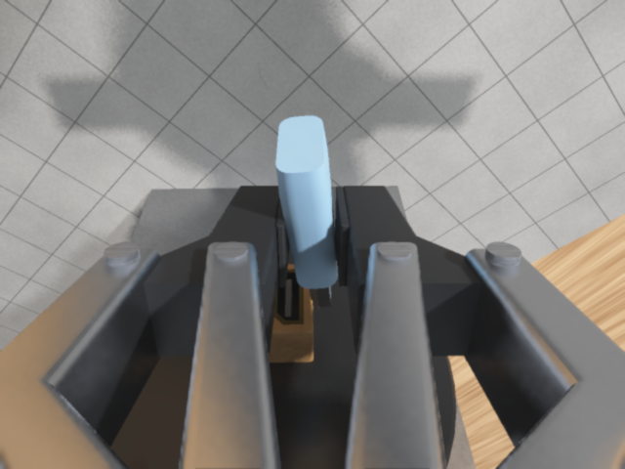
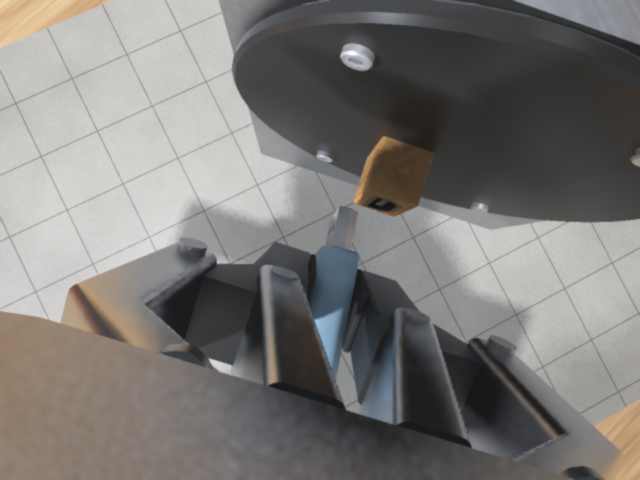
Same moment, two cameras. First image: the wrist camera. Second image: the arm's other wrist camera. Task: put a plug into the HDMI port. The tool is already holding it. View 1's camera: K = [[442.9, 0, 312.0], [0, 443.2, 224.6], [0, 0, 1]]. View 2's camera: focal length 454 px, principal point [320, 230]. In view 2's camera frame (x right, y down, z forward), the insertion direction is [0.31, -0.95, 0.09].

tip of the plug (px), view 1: [320, 282]
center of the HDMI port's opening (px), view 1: [288, 295]
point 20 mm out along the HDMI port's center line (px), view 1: [284, 233]
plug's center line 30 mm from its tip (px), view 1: [306, 184]
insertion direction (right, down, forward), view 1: [0.00, 0.75, 0.67]
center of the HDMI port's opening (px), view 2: [382, 205]
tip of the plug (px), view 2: [344, 213]
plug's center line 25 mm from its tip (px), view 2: [322, 323]
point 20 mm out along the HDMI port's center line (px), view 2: [356, 288]
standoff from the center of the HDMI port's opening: 4.6 mm
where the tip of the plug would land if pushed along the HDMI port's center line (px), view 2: [350, 194]
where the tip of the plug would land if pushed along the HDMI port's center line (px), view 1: [320, 294]

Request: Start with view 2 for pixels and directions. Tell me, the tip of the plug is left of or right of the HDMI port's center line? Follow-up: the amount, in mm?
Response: left, 7.6 mm

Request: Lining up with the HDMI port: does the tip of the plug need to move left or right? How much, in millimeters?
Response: right, 7.6 mm

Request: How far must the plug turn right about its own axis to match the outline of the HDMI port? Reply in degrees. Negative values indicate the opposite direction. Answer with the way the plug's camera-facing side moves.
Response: -1

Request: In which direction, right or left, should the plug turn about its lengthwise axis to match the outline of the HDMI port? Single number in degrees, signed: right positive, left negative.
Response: -1

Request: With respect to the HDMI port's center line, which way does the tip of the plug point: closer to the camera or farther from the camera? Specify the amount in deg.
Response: farther, 4 degrees

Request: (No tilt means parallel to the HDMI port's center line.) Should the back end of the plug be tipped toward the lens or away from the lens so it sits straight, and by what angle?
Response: Away from the lens, 4°

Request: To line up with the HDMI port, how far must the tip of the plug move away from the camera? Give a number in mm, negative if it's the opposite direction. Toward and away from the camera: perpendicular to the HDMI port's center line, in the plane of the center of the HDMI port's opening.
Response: 0.9
